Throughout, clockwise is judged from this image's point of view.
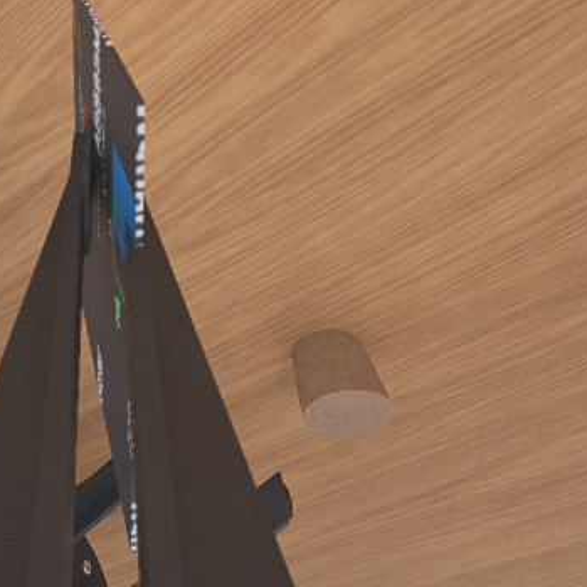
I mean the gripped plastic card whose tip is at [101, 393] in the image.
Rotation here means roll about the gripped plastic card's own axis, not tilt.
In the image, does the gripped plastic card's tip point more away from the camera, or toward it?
Away
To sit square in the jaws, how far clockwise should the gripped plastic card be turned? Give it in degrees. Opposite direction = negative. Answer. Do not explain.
+12
